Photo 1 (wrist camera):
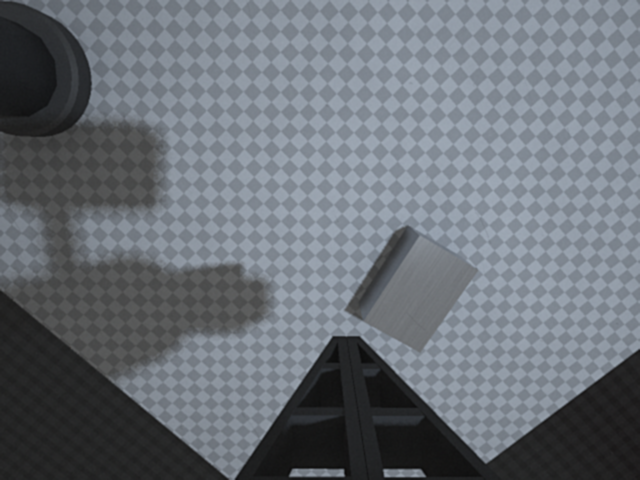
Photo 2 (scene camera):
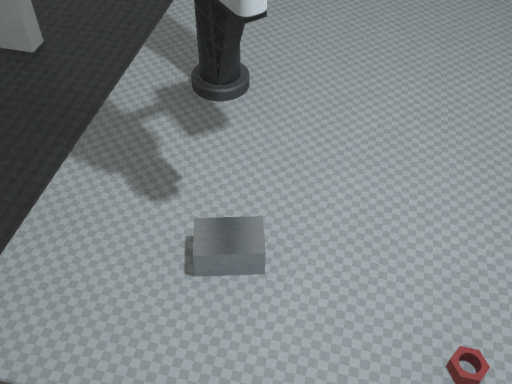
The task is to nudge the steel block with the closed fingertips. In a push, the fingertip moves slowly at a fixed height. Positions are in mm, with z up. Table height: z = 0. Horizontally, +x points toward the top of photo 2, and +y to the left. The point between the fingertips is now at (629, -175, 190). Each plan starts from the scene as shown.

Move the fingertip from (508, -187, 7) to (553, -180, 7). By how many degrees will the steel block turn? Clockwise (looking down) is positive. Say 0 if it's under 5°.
0

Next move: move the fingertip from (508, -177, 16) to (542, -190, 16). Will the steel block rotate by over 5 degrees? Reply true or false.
true

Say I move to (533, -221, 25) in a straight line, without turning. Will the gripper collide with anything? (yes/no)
yes
